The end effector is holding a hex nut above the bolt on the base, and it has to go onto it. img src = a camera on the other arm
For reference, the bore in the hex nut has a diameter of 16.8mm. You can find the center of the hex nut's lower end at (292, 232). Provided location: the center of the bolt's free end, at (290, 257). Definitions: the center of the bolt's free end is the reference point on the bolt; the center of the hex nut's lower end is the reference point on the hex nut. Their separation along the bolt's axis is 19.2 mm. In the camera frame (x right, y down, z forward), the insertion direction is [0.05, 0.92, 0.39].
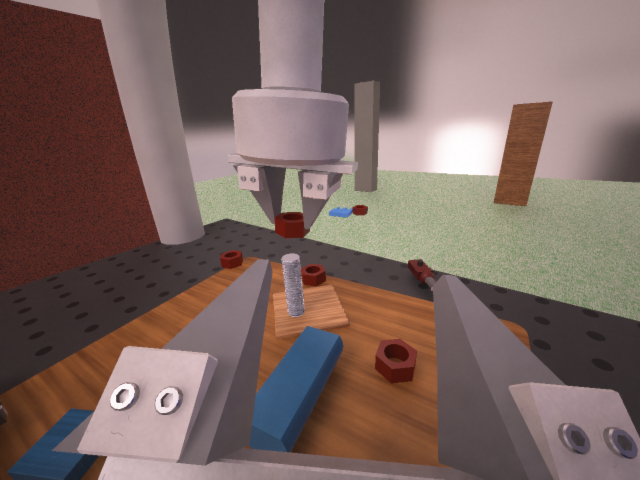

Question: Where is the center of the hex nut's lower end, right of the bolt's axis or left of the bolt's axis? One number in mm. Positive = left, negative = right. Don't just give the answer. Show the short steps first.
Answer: Lower end at (292, 232), bolt at (290, 257)
Gap along the axis ≈ 19.2 mm
Pushed straight on, it lands at (294, 252)
Its miss has a component of 4.7 px right
Scale that way ≈ 1.17 px/mm
Offset = 4.7 / 1.17 = 4.0 mm
Final answer: -4.0
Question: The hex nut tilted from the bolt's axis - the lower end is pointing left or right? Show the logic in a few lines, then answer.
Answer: Lower end at (292, 232)
10 mm back along its center line: (292, 221)
If it were straight, that would be at (291, 221)
The difference has a component of 1.1 px right
At about 1.2 px/mm, that's 1.1 / 1.2 = 0.9 mm
Its top leans asin(0.9 / 10) = 5° that way, so its lower end points left
Final answer: left
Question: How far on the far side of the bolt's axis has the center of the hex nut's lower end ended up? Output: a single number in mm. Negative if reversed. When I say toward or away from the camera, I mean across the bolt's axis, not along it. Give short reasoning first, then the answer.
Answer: Lower end at (292, 232), bolt at (290, 257)
Gap along the axis ≈ 19.2 mm
Pushed straight on, it lands at (294, 252)
Its miss has a component of 4.2 px away from the camera
Scale that way ≈ 0.5 px/mm
Offset = 4.2 / 0.5 = 8.4 mm
Final answer: 8.4
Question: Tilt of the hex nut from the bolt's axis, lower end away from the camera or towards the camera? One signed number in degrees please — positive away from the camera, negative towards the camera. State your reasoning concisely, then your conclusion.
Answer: If it were straight, the hex nut would be seen about 69° from end-on
It's seen about 67° from end-on
Its top leans 69 - 67 = 2° towards the camera, so its lower end points away from the camera
Final answer: 2
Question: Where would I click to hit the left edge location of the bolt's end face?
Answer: (281, 258)
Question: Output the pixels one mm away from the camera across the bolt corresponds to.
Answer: 0.5
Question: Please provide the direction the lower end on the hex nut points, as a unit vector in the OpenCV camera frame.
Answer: [-0.04, 0.91, 0.41]
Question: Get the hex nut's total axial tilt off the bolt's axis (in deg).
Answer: 6°
